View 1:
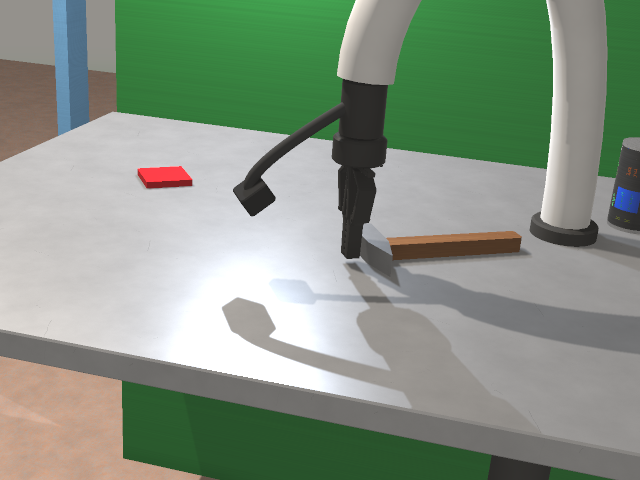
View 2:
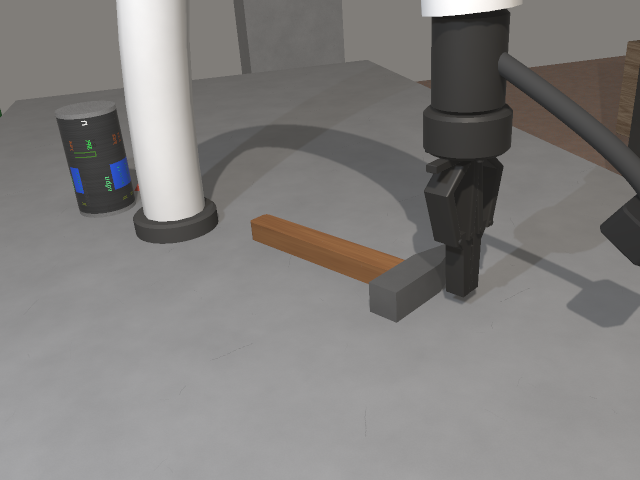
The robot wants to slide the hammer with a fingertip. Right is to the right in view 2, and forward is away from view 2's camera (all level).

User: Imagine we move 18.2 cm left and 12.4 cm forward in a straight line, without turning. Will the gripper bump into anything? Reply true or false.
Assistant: true
